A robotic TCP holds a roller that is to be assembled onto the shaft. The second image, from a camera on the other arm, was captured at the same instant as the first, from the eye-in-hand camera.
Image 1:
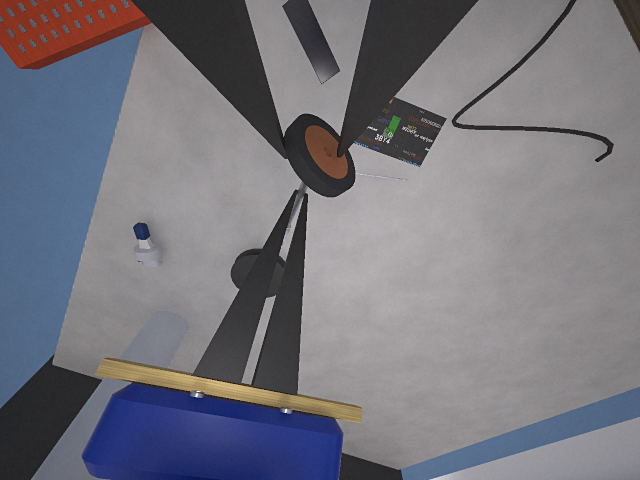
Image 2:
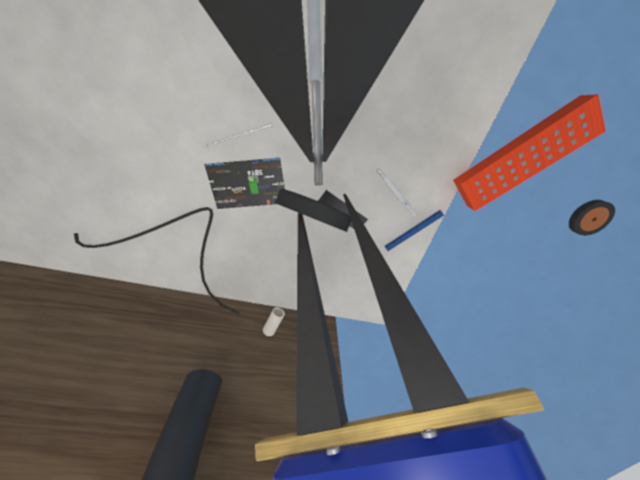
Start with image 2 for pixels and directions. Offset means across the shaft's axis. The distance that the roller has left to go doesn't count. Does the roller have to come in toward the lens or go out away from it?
in
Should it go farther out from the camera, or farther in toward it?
Farther in toward the camera, 6.4 mm.
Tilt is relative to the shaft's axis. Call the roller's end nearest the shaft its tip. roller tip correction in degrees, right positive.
-23
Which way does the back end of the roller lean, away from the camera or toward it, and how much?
Away from the camera, 6 degrees.
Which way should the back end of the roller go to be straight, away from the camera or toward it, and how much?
Toward the camera, 6 degrees.
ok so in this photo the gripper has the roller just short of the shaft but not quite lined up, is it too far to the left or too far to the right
too far to the left
